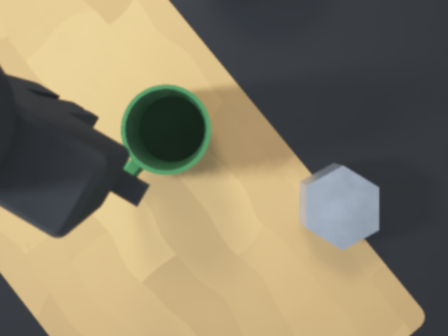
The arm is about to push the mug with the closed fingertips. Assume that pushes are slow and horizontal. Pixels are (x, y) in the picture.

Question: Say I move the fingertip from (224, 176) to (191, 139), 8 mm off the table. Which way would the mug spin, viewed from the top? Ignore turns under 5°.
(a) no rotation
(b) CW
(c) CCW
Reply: c
